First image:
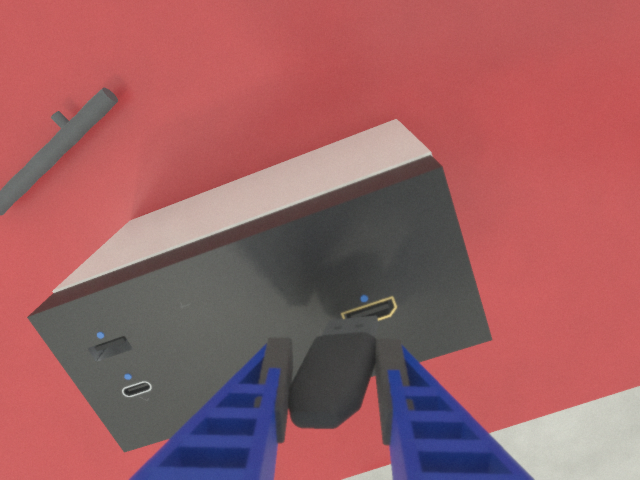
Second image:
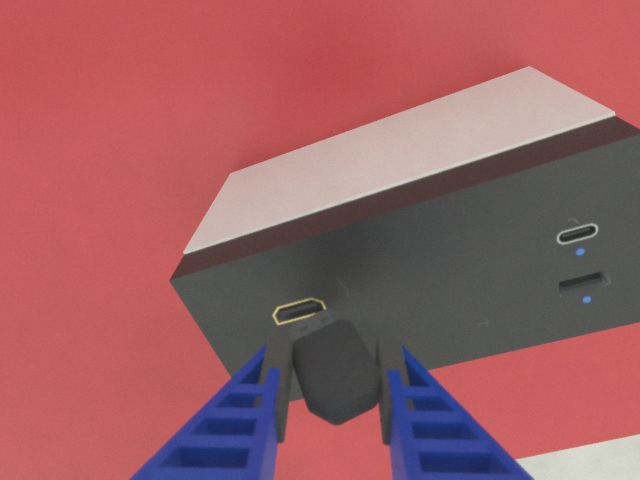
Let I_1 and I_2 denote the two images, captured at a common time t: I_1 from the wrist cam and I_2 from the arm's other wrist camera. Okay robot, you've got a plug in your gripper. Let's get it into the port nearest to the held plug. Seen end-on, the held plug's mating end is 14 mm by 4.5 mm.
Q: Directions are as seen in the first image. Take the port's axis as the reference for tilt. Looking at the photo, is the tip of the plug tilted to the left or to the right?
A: To the right.
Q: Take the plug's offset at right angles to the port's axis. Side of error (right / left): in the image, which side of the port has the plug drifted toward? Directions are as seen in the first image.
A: Left
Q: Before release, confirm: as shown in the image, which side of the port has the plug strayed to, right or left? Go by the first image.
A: Left
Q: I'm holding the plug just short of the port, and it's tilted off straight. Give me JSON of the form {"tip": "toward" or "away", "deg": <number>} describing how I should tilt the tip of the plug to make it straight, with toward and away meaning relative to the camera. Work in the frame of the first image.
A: {"tip": "away", "deg": 3}
